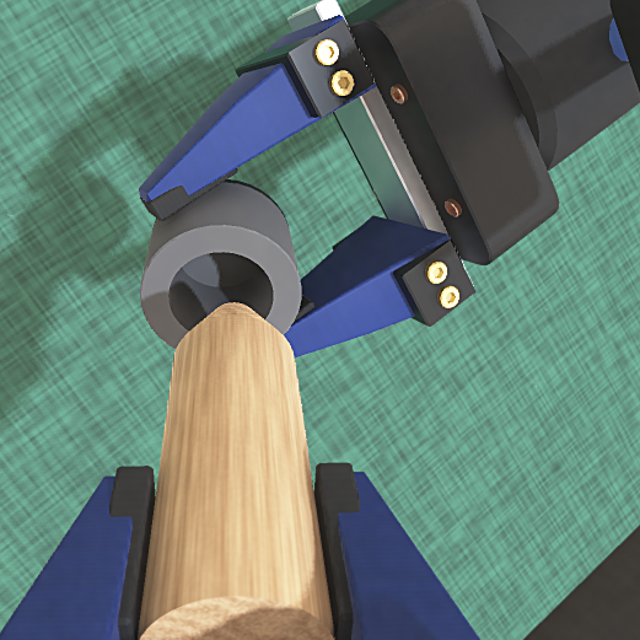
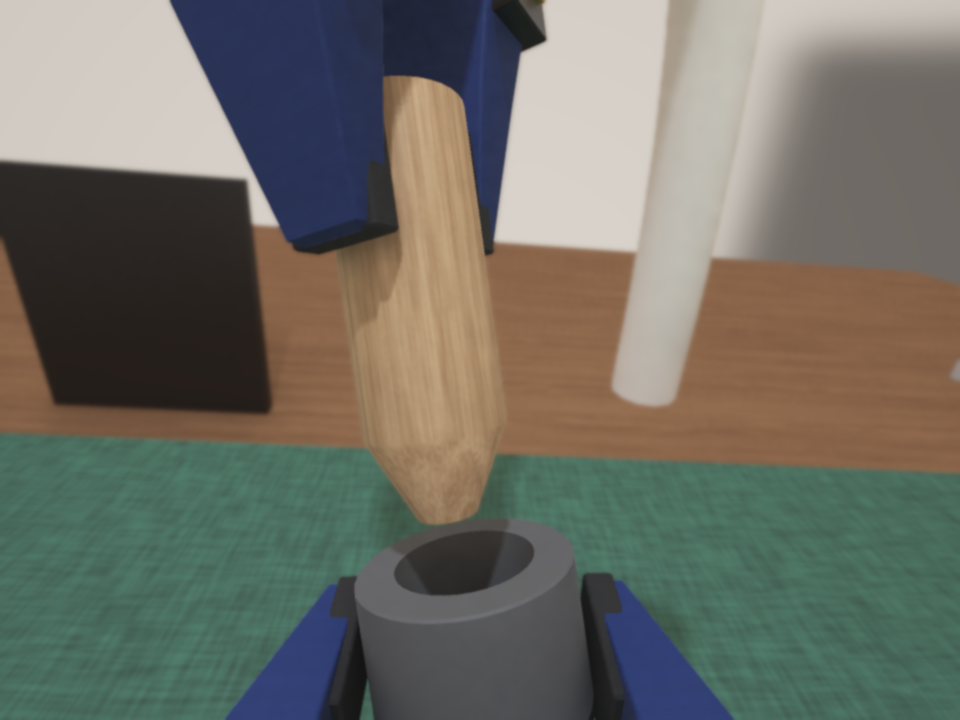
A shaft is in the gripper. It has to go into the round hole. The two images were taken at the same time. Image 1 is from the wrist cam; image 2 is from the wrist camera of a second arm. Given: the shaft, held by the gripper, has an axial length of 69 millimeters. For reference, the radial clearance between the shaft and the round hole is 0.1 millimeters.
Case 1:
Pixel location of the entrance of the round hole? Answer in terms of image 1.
[221, 297]
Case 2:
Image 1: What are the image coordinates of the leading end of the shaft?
[233, 321]
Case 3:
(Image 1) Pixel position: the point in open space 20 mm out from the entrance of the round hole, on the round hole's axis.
[221, 351]
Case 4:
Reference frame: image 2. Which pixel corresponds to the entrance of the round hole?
[464, 558]
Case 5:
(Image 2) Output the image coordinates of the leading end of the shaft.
[447, 513]
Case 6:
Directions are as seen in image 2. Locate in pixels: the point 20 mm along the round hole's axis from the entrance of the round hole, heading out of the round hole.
[448, 449]
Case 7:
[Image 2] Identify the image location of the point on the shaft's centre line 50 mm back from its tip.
[407, 227]
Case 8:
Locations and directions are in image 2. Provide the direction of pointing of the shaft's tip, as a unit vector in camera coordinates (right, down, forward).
[0.14, 0.99, 0.02]
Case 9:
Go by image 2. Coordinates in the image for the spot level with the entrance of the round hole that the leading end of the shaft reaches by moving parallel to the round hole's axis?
[455, 565]
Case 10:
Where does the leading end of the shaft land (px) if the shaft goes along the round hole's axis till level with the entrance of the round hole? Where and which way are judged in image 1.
[232, 298]
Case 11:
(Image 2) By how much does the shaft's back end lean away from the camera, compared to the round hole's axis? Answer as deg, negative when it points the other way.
1
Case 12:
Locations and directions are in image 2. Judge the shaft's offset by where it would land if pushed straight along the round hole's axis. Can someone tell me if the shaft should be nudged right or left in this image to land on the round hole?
It should be nudged right.
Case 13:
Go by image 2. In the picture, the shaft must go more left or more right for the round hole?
More right
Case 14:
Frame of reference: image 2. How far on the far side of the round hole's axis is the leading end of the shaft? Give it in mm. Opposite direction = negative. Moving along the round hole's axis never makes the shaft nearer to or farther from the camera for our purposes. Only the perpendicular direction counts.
-2.2
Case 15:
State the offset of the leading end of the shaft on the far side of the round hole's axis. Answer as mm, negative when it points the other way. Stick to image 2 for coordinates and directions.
-2.2
